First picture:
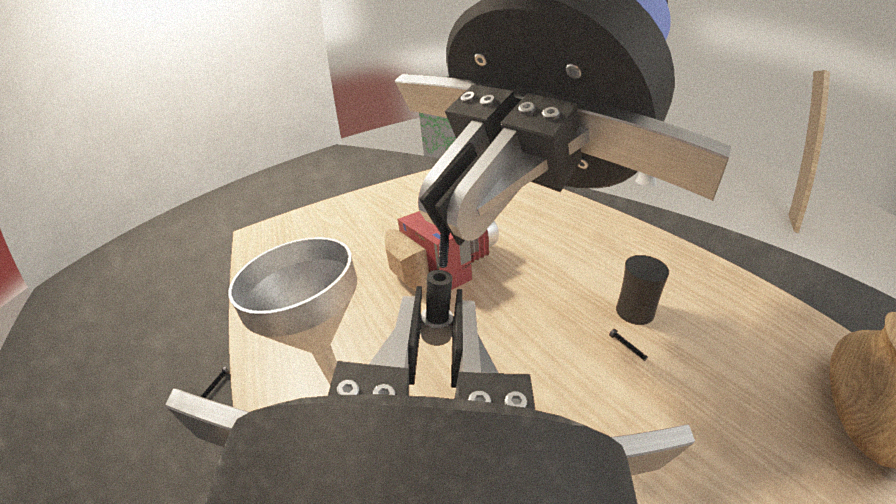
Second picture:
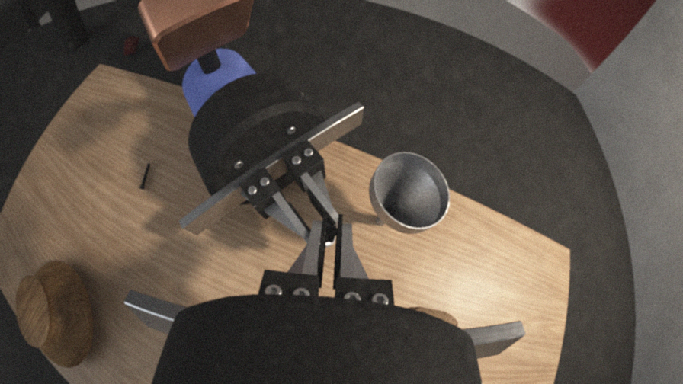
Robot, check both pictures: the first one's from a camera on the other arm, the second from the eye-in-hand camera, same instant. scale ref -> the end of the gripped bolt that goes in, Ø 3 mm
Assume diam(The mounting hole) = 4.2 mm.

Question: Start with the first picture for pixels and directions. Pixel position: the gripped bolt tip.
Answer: (442,265)
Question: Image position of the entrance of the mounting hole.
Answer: (439,277)
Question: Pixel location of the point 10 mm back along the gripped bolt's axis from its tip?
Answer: (444,237)
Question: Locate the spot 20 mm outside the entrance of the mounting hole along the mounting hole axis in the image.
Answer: (443,215)
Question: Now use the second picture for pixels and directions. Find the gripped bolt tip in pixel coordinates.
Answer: (331,239)
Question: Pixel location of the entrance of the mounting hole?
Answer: (325,230)
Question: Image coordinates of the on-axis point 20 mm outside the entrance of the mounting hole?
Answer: (325,221)
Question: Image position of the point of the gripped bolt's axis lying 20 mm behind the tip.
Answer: (331,232)
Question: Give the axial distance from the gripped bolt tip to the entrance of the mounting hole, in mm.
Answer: 1 mm
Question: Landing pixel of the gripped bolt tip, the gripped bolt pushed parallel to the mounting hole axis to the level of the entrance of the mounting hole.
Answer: (331,239)
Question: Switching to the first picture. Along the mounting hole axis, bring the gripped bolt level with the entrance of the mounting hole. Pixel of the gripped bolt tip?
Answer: (442,267)
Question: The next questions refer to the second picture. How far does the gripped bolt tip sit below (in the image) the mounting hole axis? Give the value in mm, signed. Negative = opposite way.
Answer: +5
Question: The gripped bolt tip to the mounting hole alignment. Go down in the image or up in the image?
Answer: up
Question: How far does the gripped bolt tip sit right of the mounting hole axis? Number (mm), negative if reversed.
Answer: +3
